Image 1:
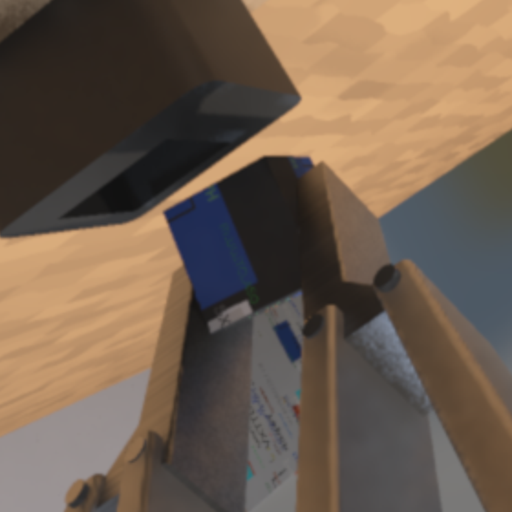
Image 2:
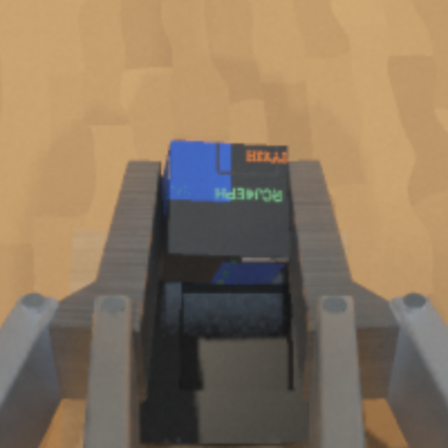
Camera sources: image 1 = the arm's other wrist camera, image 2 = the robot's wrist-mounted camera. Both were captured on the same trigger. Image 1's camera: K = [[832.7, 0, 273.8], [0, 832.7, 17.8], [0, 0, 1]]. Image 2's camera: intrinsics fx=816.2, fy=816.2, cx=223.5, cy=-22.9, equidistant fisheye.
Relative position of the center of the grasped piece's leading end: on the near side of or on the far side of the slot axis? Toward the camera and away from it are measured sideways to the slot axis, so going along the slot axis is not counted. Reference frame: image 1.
Far side
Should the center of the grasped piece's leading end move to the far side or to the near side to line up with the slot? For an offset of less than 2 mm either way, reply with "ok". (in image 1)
Near side
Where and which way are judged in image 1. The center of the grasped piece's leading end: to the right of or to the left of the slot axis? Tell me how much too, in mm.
Right, 17.2 mm
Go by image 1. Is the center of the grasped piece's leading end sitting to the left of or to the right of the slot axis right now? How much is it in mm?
Right, 17.2 mm
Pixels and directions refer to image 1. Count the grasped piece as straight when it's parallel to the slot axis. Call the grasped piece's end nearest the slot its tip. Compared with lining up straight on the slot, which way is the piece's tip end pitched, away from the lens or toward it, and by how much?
Toward the lens, 2°
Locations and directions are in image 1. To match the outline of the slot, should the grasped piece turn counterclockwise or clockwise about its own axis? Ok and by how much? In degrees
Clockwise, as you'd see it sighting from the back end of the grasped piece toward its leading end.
0°
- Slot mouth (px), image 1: (149, 178)
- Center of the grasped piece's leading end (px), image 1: (239, 182)
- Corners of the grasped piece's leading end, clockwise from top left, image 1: (162, 211), (264, 154), (309, 155), (218, 205)
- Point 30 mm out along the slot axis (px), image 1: (216, 308)
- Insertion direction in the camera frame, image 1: [-0.50, -0.80, 0.35]
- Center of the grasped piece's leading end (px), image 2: (213, 232)
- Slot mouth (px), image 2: (236, 336)
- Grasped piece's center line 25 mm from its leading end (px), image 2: (227, 203)
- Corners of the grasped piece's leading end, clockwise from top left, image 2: (161, 179), (265, 184), (267, 285), (158, 281)
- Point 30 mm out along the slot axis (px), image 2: (243, 316)
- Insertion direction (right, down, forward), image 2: [-0.04, 0.56, 0.83]
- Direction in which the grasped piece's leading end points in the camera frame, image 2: [-0.14, 0.56, 0.82]
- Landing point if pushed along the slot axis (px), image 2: (213, 237)
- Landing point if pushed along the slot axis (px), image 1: (228, 162)
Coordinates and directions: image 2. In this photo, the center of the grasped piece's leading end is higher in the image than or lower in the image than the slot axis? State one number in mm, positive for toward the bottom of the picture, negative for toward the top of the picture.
-27.4
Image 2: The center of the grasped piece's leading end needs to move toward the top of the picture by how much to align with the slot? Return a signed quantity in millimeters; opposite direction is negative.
-27.4
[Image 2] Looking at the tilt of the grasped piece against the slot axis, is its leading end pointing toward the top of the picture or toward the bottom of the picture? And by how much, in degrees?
0°
